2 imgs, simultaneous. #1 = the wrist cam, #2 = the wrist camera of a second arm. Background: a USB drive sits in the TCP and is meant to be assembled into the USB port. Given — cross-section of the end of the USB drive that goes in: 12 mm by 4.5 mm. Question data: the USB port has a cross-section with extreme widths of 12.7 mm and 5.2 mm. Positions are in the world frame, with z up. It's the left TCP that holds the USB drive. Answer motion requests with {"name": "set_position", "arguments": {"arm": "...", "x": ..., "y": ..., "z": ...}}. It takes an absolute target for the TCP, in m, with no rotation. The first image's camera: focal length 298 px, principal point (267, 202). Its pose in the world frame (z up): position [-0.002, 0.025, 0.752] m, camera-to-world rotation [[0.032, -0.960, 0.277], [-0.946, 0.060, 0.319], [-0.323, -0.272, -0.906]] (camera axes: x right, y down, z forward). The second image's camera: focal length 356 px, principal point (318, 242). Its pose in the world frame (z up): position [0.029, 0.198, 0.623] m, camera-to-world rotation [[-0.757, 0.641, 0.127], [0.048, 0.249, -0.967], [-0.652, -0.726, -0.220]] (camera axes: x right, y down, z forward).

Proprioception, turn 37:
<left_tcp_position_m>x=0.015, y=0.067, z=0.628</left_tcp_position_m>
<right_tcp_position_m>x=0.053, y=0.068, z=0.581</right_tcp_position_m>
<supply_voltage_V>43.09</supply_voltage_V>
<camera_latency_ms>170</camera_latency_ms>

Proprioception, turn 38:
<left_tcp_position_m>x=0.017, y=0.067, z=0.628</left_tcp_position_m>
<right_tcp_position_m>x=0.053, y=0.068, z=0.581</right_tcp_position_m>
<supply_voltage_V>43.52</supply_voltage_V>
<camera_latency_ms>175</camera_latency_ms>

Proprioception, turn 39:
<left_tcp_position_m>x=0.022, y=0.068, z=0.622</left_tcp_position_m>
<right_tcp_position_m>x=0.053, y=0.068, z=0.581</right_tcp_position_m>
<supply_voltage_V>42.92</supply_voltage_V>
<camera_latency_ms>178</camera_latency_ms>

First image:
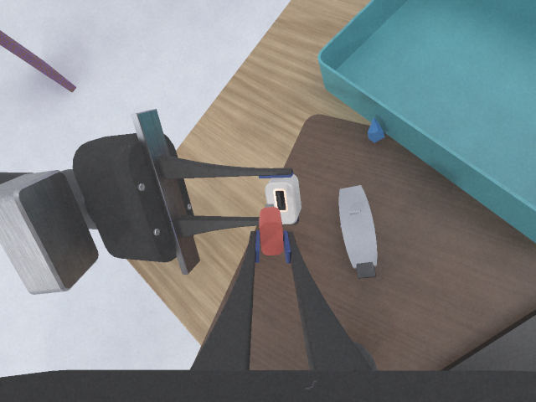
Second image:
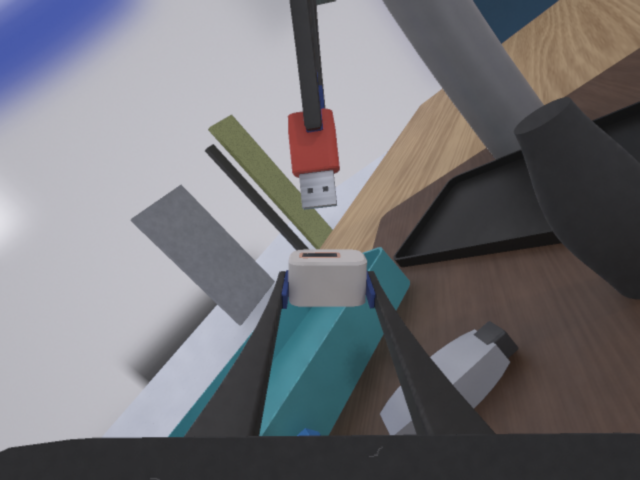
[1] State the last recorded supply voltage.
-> 42.92 V

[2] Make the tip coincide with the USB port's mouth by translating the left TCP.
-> {"name": "set_position", "arguments": {"arm": "left", "x": 0.034, "y": 0.066, "z": 0.608}}
